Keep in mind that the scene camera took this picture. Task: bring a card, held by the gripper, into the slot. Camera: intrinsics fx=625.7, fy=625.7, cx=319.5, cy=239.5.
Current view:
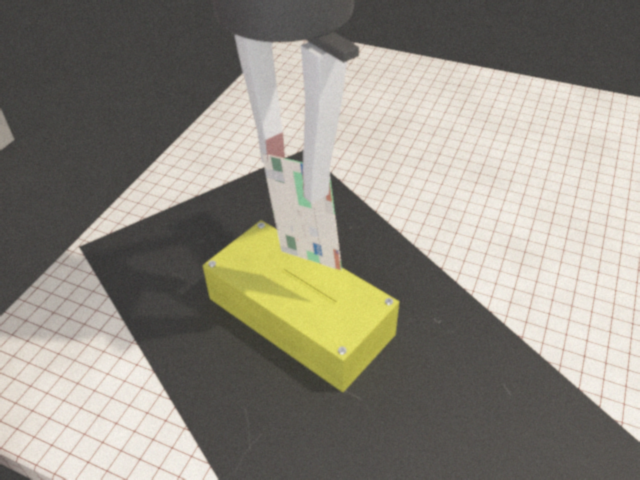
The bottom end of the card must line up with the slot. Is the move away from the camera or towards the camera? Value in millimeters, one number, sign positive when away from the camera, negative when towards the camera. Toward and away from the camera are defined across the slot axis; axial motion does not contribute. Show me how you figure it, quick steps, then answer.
Lower end at (310, 260), slot at (309, 285)
Gap along the axis ≈ 32.6 mm
Pushed straight in, it lands at (311, 288)
Its miss has a component of 3.8 px towards the camera
Scale that way ≈ 0.96 px/mm
Offset = 3.8 / 0.96 = 4.0 mm
=> 4.0

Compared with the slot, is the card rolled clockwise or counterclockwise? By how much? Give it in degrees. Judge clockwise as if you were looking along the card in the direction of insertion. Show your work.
Across its lower end, its midline runs from (283, 251) to (339, 269)
Matched to the slot, that would run from (285, 249) to (337, 272)
So it's rolled about 7° counterclockwise
=> 7 deg counterclockwise

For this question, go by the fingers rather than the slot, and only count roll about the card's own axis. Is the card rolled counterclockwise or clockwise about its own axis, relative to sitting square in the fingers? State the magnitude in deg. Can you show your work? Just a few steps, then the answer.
Across its lower end, its midline runs from (283, 251) to (339, 269)
Square in the fingers, that would run from (290, 245) to (332, 276)
So it's rolled about 19° counterclockwise
=> 19 deg counterclockwise

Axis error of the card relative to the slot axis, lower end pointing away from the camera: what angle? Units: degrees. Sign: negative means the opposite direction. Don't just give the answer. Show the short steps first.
Lower end at (310, 260)
50 mm back along its center line: (301, 205)
If it were straight, that would be at (308, 211)
The difference has a component of 6.5 px away from the camera
At about 0.96 px/mm, that's 6.5 / 0.96 = 6.8 mm
Its top leans asin(6.8 / 50) = 8° that way, so its lower end points towards the camera
=> -8

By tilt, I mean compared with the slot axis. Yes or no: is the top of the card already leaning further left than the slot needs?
yes

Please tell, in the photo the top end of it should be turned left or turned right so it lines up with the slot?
right
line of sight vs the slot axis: 41 deg
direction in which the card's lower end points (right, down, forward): [0.12, 0.79, 0.60]
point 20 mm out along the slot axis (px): (308, 268)
